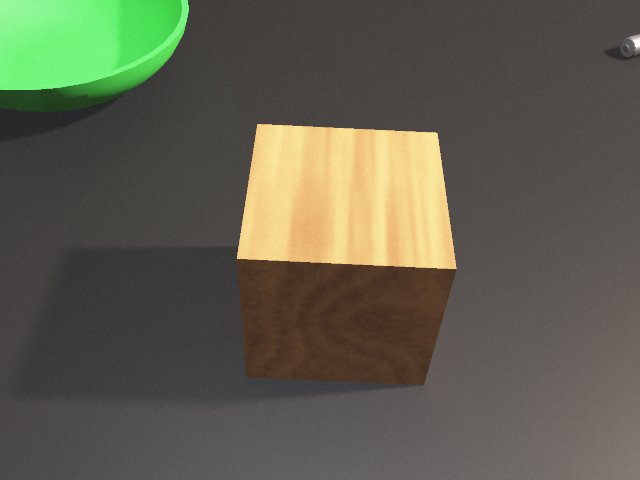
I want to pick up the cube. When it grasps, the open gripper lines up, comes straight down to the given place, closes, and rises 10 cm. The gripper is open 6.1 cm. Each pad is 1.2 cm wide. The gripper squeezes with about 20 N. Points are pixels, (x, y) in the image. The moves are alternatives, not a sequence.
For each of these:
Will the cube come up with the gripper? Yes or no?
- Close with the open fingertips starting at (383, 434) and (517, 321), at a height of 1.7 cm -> No
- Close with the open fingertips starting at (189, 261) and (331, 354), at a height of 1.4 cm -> No
